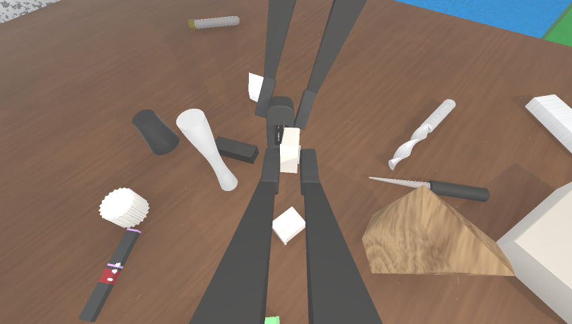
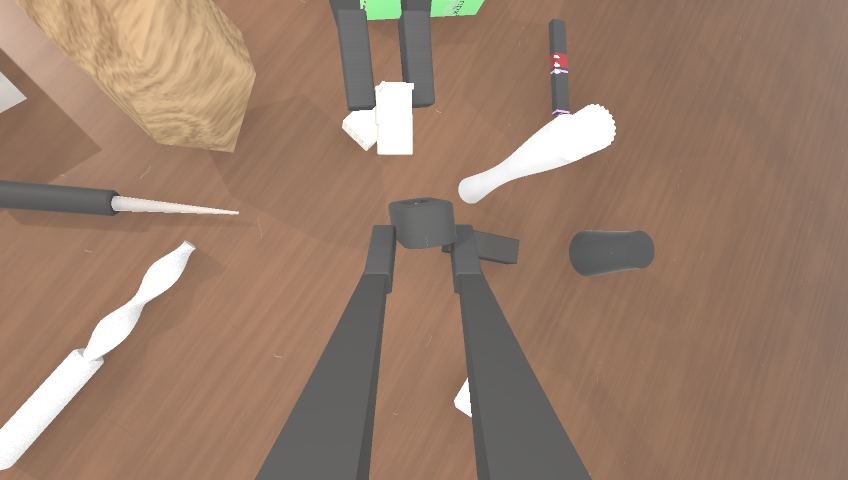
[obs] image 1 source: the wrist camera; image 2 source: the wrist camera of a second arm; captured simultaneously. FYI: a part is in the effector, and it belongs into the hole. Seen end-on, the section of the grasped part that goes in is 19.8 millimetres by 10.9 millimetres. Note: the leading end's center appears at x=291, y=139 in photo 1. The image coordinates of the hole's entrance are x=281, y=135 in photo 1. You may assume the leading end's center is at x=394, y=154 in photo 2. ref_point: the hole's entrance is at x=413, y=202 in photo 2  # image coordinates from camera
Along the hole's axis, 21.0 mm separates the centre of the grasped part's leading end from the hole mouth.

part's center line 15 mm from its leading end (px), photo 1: x=290, y=151
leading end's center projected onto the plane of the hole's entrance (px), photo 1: x=291, y=123
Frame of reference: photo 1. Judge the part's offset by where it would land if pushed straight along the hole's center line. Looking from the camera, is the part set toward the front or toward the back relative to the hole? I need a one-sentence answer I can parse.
It is set toward the front.
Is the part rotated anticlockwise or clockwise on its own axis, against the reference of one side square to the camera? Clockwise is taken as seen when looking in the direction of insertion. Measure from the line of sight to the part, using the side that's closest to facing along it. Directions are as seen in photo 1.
anticlockwise
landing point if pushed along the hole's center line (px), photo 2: x=401, y=206
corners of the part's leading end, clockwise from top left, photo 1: x=284, y=127, x=299, y=127, x=298, y=151, x=284, y=150
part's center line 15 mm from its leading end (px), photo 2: x=393, y=114
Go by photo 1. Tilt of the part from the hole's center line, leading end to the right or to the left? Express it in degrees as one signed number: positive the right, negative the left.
6
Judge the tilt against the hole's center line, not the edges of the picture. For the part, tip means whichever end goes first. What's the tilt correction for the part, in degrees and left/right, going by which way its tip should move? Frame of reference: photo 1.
6° left
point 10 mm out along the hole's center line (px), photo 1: x=281, y=142
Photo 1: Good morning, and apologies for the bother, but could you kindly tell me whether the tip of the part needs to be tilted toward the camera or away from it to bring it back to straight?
Toward
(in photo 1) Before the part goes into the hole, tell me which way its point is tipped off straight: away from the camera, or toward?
Away
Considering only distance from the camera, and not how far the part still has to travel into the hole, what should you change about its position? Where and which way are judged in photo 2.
Move it farther from the camera
